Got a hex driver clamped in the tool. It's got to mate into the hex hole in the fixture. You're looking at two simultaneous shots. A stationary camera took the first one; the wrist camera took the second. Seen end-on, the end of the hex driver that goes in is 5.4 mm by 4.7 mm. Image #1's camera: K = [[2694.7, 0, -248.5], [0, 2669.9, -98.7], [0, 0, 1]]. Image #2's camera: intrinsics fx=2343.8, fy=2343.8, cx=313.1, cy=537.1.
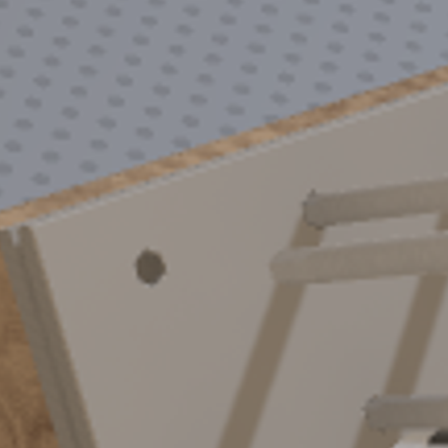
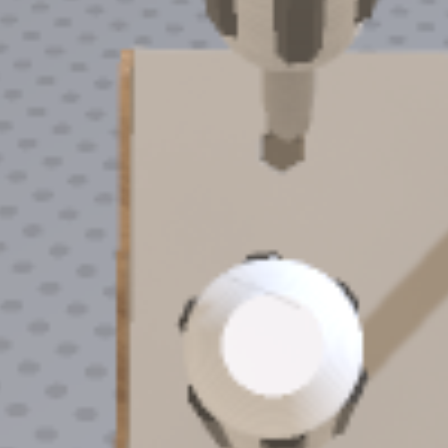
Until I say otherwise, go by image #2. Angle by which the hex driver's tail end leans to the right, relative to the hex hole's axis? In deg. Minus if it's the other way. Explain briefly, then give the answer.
Leading end at (288, 117)
50 mm back along its center line: (289, 11)
If it were straight, that would be at (289, 11)
The difference has a component of 0.0 px to the right
At about 11.51 px/mm, that's 0.0 / 11.51 = 0.0 mm
Its tail end leans asin(0.0 / 50) = 0° that way
Final answer: 0

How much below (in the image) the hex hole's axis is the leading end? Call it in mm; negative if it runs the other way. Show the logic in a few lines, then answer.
Leading end at (288, 117), hex hole at (281, 148)
Gap along the axis ≈ 32.4 mm
Pushed straight in, it lands at (288, 166)
Its miss has a component of 18.5 px toward the bottom of the picture
Scale that way ≈ 8.19 px/mm
Offset = 18.5 / 8.19 = 2.3 mm
Final answer: 2.3

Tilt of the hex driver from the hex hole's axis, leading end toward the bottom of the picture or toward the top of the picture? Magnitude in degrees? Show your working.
Leading end at (288, 117)
50 mm back along its center line: (289, 11)
If it were straight, that would be at (289, 11)
The difference has a component of 0.0 px toward the bottom of the picture
At about 11.5 px/mm, that's 0.0 / 11.5 = 0.0 mm
Its tail end leans asin(0.0 / 50) = 0° that way
Final answer: 0°
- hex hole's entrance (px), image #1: (150, 268)
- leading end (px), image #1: (282, 268)
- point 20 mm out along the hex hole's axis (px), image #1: (224, 260)
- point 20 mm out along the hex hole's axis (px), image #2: (280, 118)
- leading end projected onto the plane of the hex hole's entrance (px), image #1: (159, 280)
